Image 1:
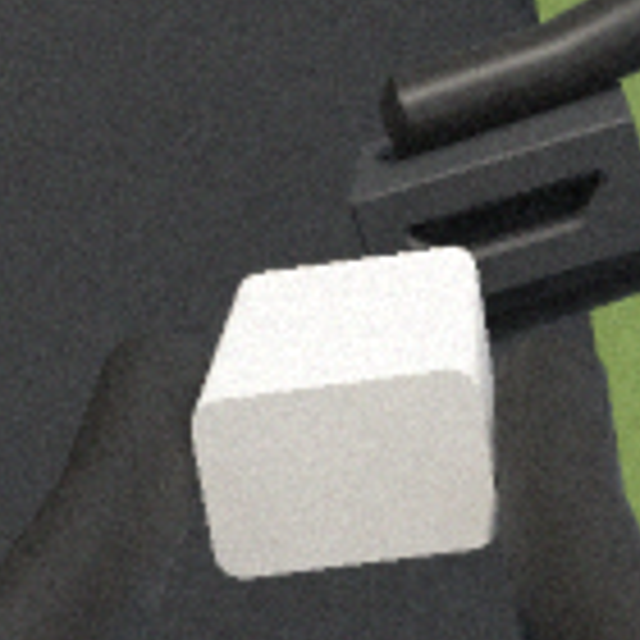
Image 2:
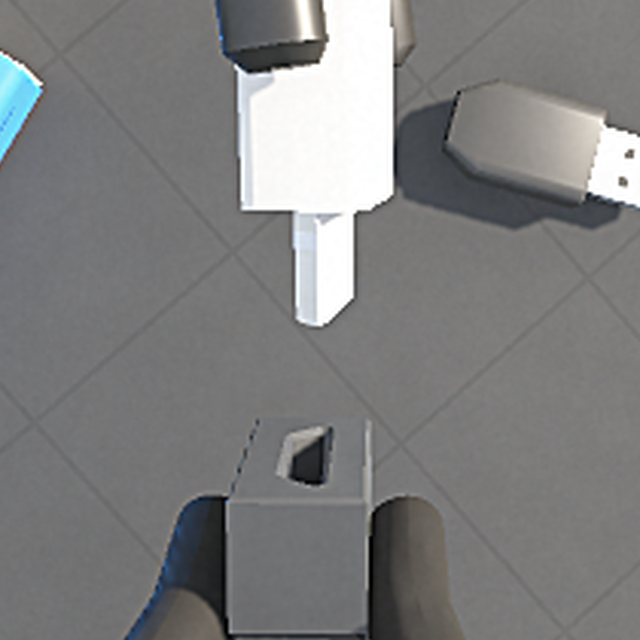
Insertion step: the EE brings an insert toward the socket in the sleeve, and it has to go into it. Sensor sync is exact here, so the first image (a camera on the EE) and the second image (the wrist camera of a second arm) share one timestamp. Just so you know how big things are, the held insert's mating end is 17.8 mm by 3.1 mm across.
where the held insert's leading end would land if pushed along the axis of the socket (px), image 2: (323, 420)
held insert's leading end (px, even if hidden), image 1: (372, 289)
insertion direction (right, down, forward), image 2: [-0.01, 0.98, 0.19]
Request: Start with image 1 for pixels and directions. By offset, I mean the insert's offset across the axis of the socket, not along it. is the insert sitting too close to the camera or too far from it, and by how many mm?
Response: too far from the camera, 3 mm
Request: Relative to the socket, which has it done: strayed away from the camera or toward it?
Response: away
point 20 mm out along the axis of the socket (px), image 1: (512, 289)
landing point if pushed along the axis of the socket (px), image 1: (380, 248)
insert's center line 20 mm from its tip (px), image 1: (359, 374)
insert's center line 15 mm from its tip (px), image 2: (320, 170)
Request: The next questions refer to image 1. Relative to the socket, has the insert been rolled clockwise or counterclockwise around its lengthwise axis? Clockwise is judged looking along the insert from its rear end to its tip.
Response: clockwise
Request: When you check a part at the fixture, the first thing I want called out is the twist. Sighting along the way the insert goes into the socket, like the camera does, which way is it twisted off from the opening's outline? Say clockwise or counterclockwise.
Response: clockwise
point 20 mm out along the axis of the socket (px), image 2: (305, 254)
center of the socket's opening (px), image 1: (509, 222)
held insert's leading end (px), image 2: (323, 310)
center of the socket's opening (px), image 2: (306, 453)
